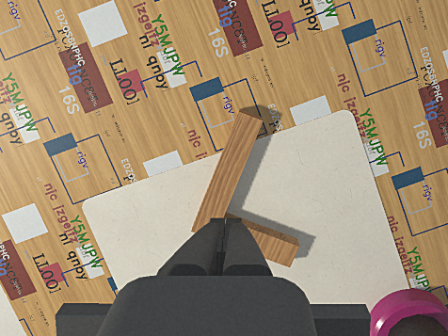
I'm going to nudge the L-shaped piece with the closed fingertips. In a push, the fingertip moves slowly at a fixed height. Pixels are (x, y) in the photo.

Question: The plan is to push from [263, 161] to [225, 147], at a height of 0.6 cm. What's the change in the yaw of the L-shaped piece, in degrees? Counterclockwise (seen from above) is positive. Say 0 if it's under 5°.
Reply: 22
